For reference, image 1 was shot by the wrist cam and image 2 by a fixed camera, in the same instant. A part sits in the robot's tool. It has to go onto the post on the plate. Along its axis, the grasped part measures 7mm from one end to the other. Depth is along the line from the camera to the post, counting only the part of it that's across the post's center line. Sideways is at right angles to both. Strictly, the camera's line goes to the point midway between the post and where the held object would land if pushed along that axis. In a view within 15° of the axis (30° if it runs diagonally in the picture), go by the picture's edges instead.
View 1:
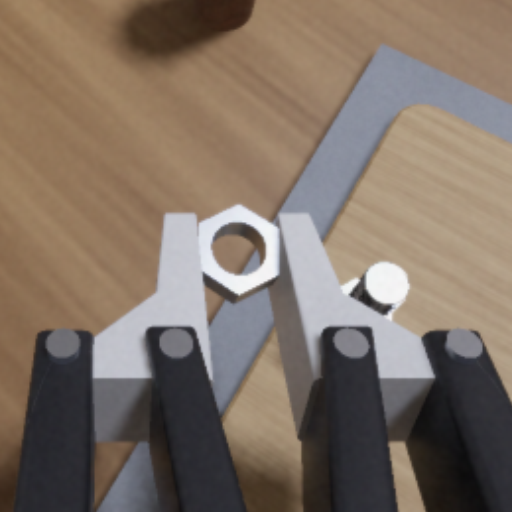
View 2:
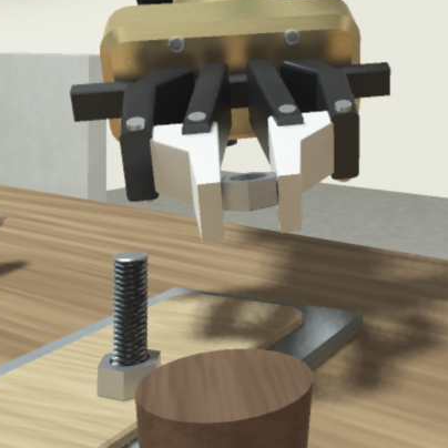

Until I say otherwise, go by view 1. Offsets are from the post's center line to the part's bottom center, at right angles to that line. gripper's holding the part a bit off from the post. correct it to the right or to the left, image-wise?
to the right
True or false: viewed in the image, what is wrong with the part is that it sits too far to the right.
False
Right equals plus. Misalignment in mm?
-23.8 mm
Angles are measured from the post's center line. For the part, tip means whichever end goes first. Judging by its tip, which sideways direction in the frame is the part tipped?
Left
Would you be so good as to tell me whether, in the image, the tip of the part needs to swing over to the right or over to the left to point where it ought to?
It needs to swing 4° over to the right.
